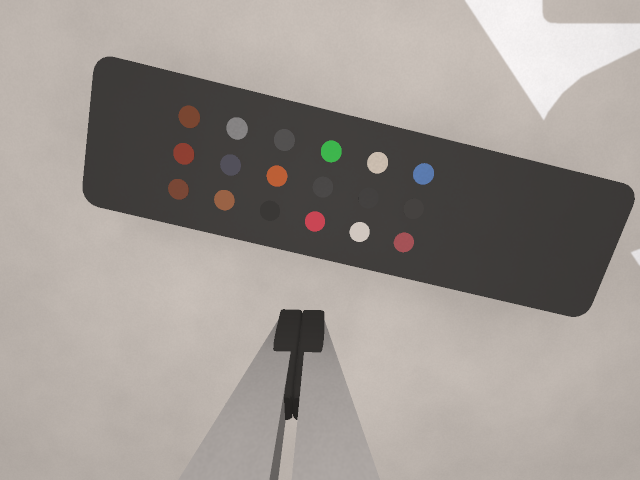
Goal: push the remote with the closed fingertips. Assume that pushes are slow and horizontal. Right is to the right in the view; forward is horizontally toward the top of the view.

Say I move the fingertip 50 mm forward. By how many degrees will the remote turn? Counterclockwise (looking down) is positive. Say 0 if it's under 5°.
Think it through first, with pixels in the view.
The push goes from (302, 319) to (301, 189).
In the view, it goes mostly up.
The center of mass is at (353, 196).
The push's line passes left of the center of mass.
Pushing up, left of the center of mass, turns it clockwise.
Answer: -16
